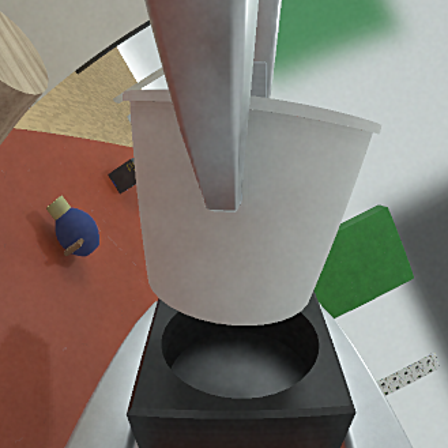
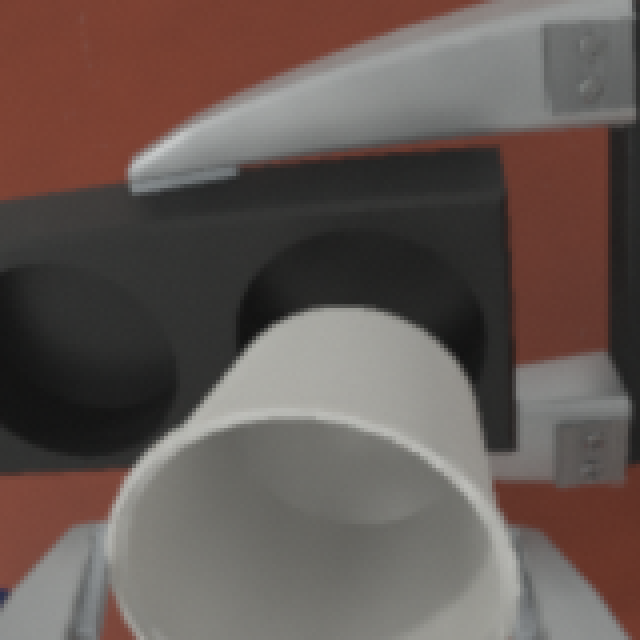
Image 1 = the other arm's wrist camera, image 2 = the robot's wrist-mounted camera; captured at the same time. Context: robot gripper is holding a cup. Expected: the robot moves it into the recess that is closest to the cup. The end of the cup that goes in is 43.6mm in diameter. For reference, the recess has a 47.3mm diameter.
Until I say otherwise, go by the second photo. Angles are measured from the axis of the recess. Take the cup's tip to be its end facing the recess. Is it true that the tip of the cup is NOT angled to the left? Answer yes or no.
yes
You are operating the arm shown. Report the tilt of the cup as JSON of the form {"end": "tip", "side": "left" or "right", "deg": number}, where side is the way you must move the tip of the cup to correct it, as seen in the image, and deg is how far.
{"end": "tip", "side": "left", "deg": 4}
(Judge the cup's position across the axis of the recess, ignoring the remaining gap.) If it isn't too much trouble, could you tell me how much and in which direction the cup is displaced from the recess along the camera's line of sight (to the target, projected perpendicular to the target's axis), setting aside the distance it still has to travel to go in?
3 mm away from the camera
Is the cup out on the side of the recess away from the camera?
Yes
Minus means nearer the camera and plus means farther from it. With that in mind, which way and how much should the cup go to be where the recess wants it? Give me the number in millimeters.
-3 mm
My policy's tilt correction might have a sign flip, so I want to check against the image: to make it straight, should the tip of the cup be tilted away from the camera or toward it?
The tip should be tilted toward the camera.
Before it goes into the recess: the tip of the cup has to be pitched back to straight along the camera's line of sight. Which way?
Toward the lens
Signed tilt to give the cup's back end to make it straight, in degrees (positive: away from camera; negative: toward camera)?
+6°
